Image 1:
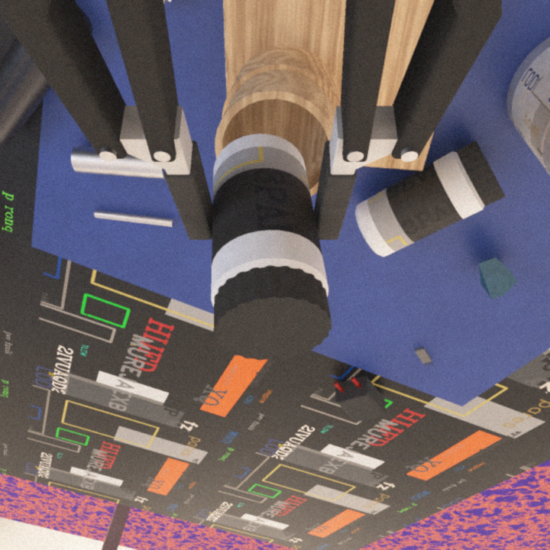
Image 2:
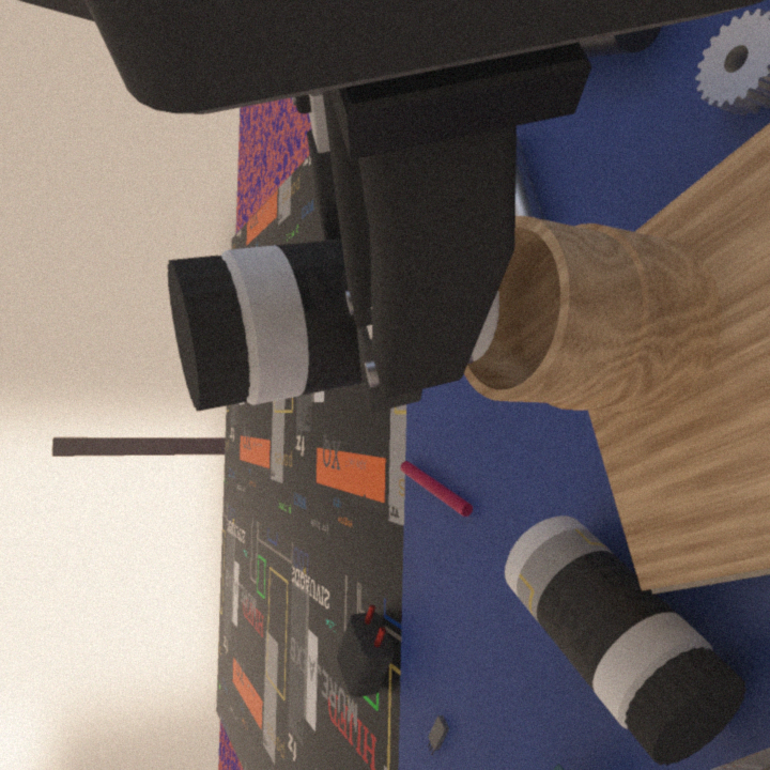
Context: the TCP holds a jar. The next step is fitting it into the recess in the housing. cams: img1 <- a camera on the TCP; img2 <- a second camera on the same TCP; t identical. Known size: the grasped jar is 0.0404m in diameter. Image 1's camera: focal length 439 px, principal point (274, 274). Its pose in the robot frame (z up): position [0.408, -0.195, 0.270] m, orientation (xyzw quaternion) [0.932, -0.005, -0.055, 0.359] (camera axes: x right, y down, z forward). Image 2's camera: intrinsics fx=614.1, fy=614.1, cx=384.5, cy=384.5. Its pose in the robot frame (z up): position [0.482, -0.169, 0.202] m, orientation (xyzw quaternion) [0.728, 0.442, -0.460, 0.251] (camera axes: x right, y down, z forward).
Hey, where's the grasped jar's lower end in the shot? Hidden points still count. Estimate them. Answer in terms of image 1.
(259, 171)

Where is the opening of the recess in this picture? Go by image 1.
(275, 153)

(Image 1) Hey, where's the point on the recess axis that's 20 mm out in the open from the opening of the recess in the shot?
(270, 175)

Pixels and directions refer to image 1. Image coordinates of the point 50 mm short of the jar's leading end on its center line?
(266, 255)

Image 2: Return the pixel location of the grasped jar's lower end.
(464, 295)

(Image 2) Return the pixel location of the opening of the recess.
(503, 309)

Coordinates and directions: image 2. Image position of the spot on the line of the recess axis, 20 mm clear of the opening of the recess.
(447, 302)

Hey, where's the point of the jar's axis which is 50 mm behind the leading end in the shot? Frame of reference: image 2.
(307, 318)

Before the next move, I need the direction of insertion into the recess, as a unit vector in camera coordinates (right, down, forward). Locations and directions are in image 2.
[0.89, 0.04, 0.45]

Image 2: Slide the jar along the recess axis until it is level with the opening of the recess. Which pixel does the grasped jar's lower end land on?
(492, 299)

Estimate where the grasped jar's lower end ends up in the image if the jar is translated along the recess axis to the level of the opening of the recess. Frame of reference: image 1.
(262, 160)

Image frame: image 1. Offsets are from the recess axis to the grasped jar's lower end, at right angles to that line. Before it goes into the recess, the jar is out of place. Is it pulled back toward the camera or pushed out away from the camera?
Pushed out

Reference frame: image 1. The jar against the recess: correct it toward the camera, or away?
toward the camera

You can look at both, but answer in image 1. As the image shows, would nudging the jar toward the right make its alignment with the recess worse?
No

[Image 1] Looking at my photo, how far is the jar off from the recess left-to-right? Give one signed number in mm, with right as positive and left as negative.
-5.1 mm

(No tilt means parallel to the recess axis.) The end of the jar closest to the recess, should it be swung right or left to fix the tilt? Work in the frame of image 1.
It should be swung right.

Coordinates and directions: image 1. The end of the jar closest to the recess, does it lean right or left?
It leans left.

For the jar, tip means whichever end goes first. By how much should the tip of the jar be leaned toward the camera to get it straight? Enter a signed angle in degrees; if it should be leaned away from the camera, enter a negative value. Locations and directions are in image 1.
-7°

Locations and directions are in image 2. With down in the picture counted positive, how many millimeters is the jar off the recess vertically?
-2.7 mm

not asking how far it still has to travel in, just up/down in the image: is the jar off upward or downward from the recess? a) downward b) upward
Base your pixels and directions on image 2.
b

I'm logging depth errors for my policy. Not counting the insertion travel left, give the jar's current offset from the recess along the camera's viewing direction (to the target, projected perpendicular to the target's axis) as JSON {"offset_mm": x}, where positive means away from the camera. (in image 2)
{"offset_mm": 6.6}

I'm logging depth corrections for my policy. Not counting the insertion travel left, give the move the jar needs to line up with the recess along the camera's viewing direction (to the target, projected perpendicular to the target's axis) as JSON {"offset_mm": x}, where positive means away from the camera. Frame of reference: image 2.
{"offset_mm": -6.6}
